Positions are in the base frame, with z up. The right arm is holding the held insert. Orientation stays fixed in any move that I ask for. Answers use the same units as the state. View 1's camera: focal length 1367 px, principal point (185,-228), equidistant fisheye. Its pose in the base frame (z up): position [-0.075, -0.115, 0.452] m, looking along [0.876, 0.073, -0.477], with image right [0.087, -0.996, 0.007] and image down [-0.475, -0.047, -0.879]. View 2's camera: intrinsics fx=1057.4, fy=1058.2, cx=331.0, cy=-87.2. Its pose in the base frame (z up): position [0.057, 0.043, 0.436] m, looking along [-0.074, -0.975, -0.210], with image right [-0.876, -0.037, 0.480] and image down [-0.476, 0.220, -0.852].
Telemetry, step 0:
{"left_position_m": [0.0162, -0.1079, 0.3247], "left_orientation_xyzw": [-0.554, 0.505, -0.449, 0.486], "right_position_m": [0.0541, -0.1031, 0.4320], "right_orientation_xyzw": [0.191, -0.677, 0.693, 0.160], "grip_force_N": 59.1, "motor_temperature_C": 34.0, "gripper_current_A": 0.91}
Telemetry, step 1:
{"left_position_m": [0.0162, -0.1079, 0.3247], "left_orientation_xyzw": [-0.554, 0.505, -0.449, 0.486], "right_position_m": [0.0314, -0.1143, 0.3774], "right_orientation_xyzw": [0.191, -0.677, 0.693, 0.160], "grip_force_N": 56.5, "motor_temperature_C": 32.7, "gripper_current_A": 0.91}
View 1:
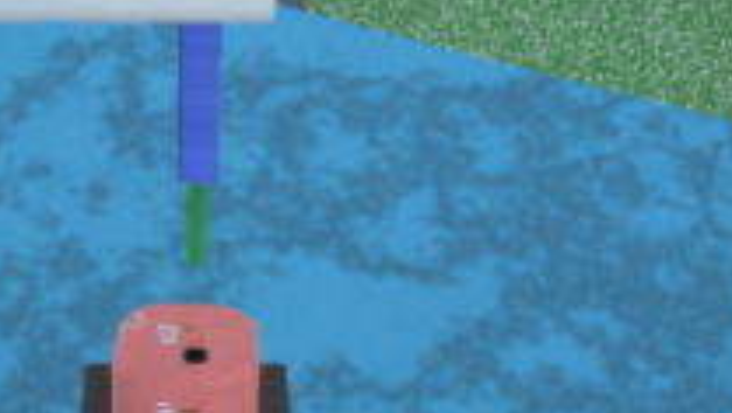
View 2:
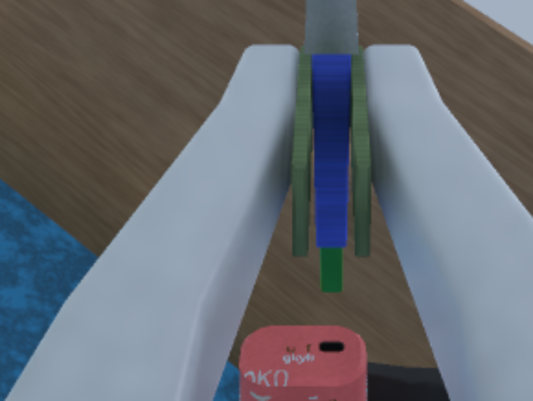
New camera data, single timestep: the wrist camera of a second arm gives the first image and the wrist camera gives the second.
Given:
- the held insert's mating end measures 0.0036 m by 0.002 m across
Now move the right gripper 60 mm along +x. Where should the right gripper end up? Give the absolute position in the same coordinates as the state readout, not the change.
[0.0914, -0.1143, 0.3774]

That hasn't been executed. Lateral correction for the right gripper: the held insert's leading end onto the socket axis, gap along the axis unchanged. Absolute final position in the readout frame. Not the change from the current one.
[0.0314, -0.1143, 0.3774]

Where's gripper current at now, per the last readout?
0.91 A
